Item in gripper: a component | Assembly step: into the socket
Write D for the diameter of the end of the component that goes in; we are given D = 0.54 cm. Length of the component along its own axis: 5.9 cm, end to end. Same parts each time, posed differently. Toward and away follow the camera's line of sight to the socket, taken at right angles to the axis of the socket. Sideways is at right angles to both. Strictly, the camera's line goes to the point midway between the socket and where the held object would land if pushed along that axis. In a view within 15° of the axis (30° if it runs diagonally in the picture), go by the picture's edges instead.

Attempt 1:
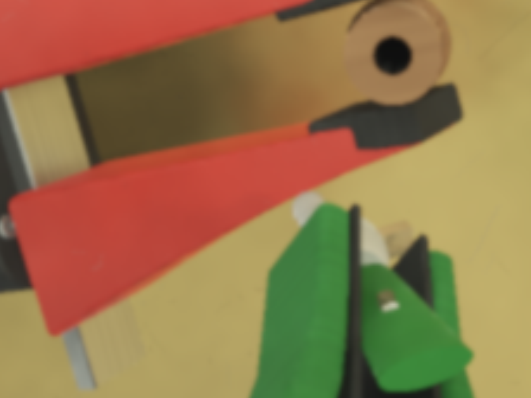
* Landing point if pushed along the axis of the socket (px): (309, 205)
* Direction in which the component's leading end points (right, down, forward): [-0.25, -0.16, 0.96]

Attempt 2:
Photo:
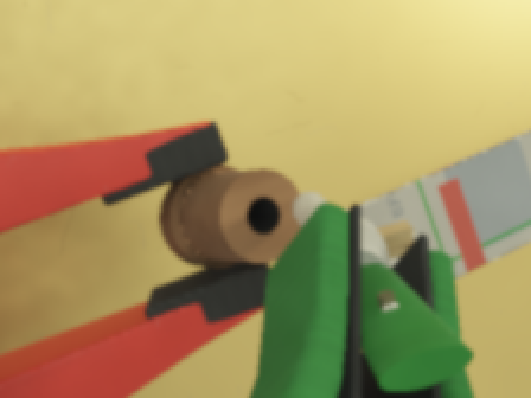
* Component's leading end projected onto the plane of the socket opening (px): (286, 208)
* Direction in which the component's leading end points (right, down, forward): [-0.25, -0.16, 0.96]

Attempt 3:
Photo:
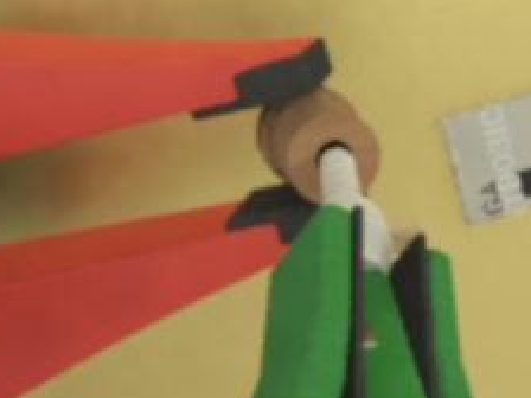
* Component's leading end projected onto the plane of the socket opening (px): (333, 160)
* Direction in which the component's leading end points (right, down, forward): [-0.10, -0.40, 0.91]

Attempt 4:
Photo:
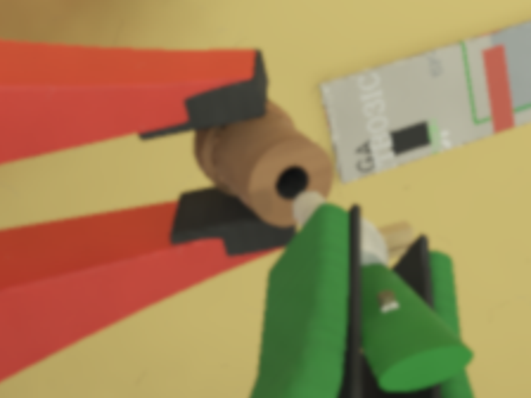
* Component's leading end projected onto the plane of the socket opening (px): (288, 190)
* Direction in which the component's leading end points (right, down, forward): [-0.25, -0.16, 0.96]

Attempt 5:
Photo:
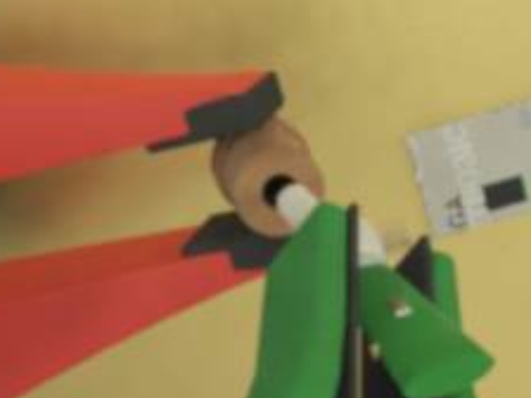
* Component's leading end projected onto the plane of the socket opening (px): (282, 185)
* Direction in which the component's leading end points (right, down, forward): [-0.33, -0.20, 0.92]

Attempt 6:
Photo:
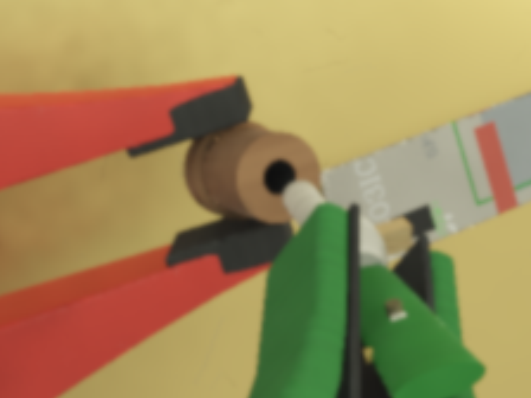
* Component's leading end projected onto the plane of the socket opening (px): (274, 190)
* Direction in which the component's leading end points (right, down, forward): [-0.30, -0.22, 0.93]

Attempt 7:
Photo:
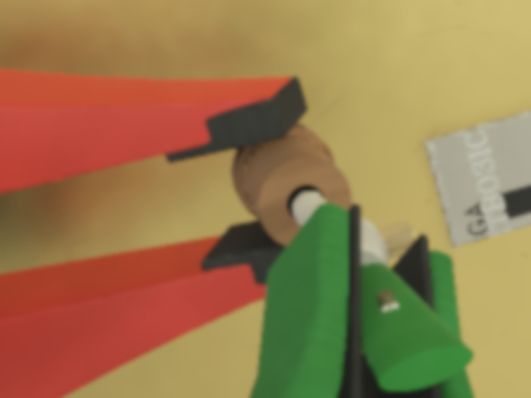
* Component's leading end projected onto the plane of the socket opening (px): (305, 203)
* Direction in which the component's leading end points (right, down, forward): [-0.25, -0.16, 0.96]

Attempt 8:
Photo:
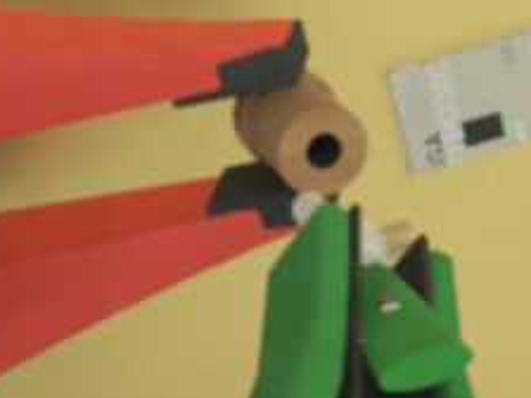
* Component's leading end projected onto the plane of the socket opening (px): (303, 201)
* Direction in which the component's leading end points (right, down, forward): [-0.25, -0.16, 0.96]
